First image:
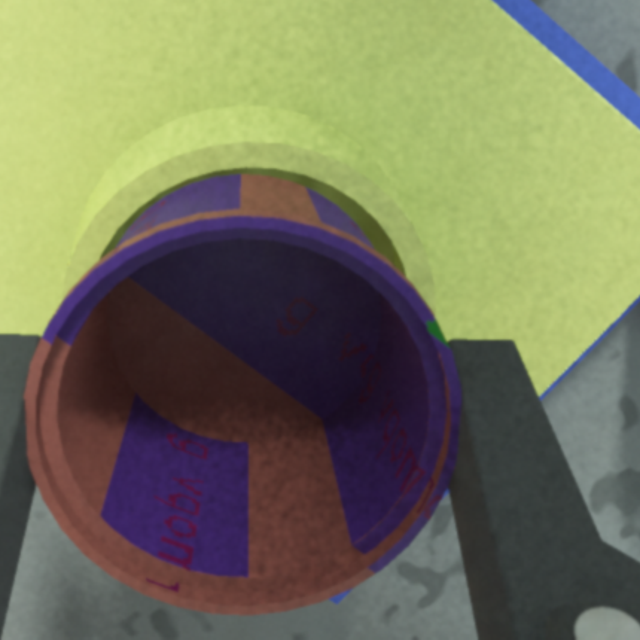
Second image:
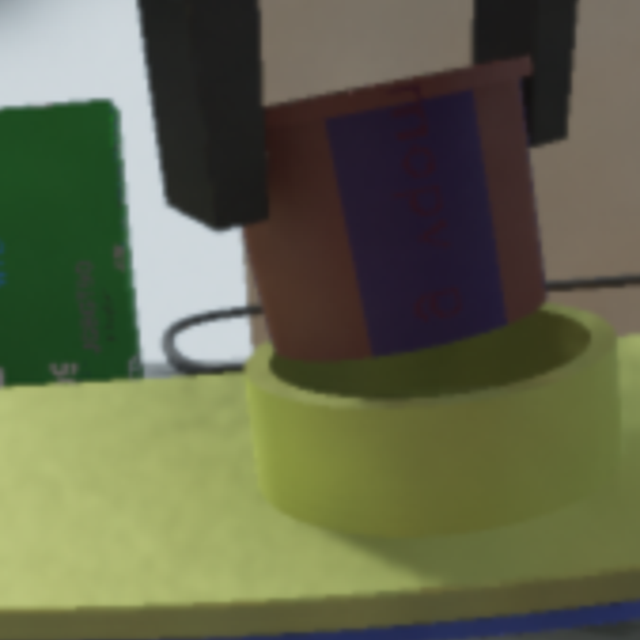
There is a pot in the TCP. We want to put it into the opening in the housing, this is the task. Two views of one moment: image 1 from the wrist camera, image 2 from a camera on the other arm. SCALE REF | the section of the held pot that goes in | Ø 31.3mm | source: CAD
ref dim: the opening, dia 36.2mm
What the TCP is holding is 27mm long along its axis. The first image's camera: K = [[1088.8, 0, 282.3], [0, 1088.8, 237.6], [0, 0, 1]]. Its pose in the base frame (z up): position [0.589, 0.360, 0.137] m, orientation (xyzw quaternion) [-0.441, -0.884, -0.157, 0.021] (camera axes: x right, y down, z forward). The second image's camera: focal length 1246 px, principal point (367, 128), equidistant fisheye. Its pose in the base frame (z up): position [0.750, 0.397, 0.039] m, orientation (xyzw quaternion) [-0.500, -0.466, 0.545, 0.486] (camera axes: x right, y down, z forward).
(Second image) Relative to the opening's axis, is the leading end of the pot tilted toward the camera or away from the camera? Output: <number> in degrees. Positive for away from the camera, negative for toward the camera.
-3
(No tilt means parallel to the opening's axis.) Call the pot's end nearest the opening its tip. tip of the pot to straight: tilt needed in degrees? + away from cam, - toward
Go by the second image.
+3°
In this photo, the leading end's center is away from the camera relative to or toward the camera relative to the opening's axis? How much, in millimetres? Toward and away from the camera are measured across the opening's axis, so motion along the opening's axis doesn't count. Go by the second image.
away, 1.3 mm
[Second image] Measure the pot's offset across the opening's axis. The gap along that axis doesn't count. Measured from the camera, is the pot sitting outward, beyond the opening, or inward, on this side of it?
Outward
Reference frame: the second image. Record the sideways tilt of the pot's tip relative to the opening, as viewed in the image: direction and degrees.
Right, 6°
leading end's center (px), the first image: (244, 315)
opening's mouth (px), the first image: (250, 321)
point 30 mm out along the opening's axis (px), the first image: (265, 480)
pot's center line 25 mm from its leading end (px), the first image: (244, 418)
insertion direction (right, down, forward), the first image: [-0.07, -0.39, 0.92]
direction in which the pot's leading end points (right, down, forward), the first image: [-0.03, -0.29, 0.96]
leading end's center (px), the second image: (409, 320)
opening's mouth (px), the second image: (429, 346)
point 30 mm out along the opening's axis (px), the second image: (405, 79)
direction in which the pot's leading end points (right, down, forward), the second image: [0.19, 0.98, 0.04]
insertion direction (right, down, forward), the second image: [0.10, 0.99, 0.10]
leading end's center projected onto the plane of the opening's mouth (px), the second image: (412, 345)
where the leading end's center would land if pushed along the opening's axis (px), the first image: (243, 303)
